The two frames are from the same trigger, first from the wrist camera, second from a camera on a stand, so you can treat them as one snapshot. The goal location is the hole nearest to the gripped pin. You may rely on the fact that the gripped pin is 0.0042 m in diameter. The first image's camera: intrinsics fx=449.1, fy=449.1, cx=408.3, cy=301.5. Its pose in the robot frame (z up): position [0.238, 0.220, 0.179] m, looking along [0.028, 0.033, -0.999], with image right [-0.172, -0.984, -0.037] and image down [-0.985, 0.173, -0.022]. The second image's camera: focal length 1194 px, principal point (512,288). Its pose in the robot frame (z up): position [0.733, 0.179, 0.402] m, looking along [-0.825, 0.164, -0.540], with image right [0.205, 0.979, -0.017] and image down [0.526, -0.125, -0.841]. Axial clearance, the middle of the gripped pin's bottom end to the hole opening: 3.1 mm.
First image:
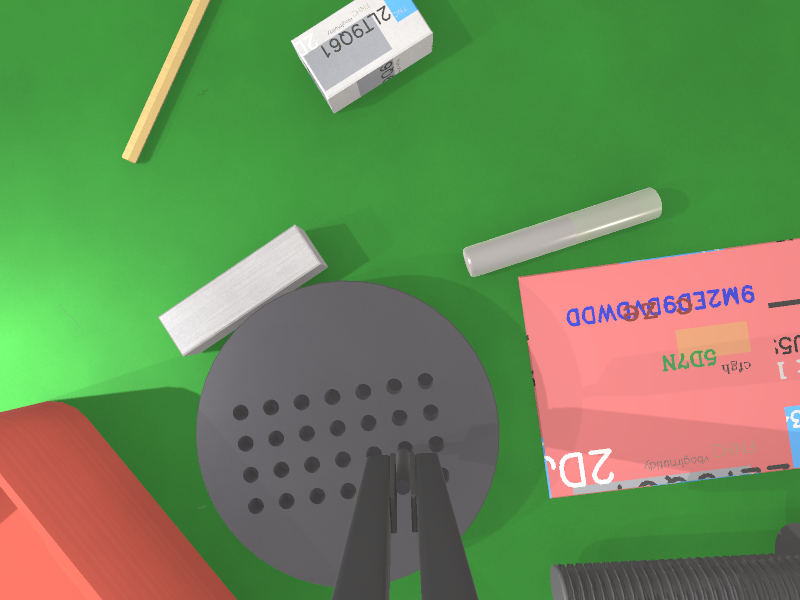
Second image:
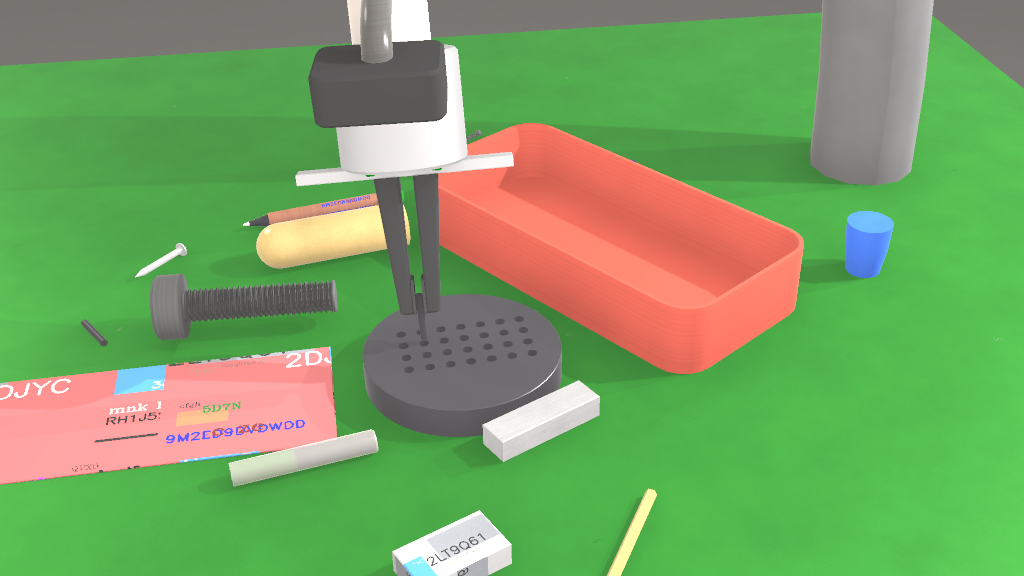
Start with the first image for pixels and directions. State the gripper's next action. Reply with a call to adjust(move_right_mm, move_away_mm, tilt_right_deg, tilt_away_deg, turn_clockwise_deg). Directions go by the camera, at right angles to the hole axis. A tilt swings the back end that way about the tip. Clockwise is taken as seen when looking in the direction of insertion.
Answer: adjust(0.3, -0.9, -3, -1, 0)
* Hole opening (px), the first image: (405,449)
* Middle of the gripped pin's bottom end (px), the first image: (403,454)
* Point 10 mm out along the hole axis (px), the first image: (403,458)
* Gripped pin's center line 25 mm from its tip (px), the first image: (403,482)
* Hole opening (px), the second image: (423,343)
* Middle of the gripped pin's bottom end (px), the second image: (424,337)
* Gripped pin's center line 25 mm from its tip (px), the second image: (419,299)
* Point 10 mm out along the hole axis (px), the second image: (422,328)
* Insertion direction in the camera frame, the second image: [0.02, 0.84, 0.54]
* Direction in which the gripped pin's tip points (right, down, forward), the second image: [0.07, 0.85, 0.53]
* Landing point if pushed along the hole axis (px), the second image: (424,342)
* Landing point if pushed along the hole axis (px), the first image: (403,451)
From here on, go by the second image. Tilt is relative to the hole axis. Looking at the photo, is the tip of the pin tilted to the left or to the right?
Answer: To the right.
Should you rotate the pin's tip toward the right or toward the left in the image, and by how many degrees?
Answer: Toward the left, 3°
